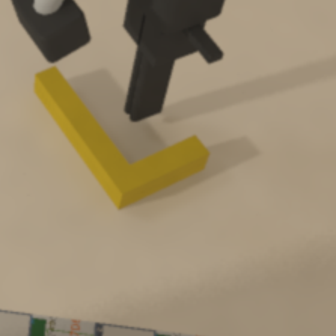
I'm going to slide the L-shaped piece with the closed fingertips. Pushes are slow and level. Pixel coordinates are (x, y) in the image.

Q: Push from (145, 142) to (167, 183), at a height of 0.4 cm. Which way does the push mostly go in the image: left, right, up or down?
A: down

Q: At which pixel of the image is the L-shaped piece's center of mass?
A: (111, 144)

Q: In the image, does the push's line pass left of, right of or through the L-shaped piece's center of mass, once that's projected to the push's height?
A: Right of it

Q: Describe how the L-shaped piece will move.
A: It slides, and turns clockwise by about 10° (seen from above).
